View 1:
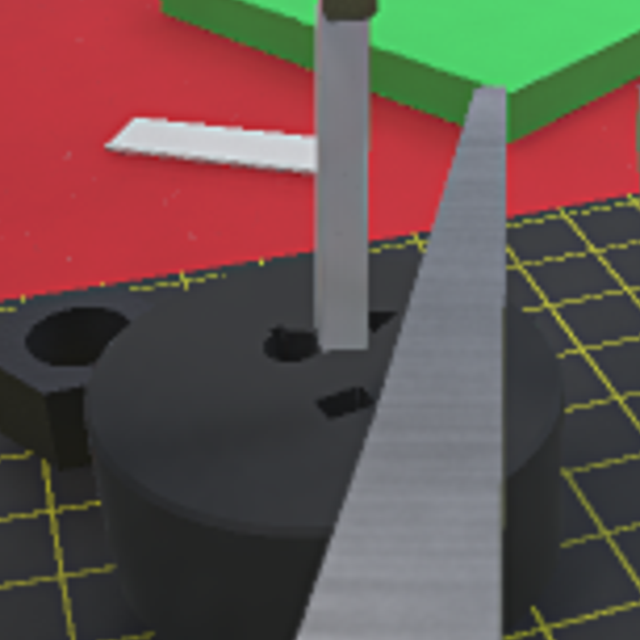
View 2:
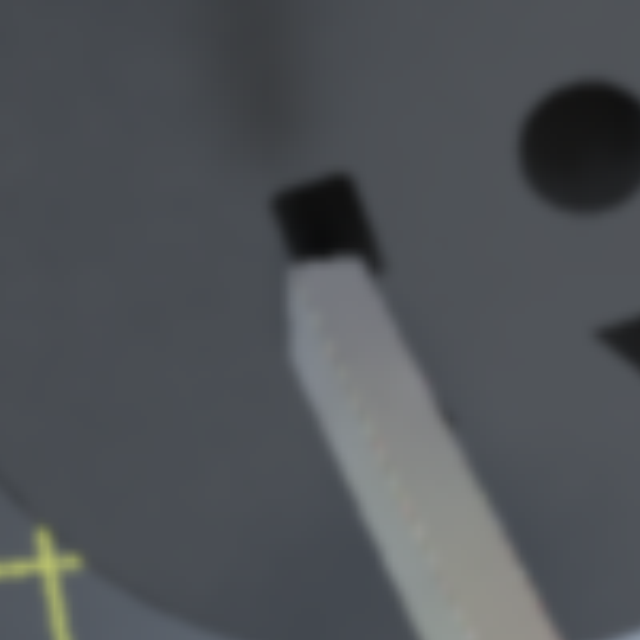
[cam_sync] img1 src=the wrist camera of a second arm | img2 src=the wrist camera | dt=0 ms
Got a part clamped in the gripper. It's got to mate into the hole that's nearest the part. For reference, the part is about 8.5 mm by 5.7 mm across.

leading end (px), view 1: (342, 343)
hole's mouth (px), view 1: (344, 402)
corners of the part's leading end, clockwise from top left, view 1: (316, 339), (363, 336), (369, 348), (321, 350)
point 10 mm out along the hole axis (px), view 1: (340, 356)
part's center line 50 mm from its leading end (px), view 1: (343, 62)
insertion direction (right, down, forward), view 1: [0.00, 0.93, 0.36]
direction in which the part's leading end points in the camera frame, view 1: [-0.03, 0.99, 0.15]
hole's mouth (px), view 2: (328, 235)
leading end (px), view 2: (326, 310)
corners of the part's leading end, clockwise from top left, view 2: (288, 266), (361, 257), (362, 353), (290, 363)
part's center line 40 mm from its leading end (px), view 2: (472, 606)
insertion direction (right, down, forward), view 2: [-0.10, -0.50, 0.86]
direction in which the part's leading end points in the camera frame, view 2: [-0.30, -0.56, 0.77]
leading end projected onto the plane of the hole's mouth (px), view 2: (319, 240)
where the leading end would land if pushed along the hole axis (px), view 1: (347, 404)

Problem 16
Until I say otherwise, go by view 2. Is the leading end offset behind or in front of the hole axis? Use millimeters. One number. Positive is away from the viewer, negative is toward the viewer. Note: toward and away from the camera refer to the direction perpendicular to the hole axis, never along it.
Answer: 0.3

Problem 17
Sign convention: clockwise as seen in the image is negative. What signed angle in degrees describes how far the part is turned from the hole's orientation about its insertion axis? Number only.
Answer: -18

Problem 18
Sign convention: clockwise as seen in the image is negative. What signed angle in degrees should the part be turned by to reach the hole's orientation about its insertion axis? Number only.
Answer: 18

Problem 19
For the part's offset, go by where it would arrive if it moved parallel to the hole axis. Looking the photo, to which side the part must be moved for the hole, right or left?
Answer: Right

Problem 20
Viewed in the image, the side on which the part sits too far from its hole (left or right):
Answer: Left

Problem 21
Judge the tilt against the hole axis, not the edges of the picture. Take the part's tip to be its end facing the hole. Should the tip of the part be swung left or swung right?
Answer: It should be swung right.

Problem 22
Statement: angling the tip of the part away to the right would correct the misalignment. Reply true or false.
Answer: true

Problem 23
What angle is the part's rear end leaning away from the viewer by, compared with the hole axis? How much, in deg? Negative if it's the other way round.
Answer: 6

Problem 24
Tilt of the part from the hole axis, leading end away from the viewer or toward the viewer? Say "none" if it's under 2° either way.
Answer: toward

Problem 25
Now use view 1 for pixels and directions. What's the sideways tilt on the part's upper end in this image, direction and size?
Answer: Right, 4°

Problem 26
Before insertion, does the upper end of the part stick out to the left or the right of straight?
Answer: right
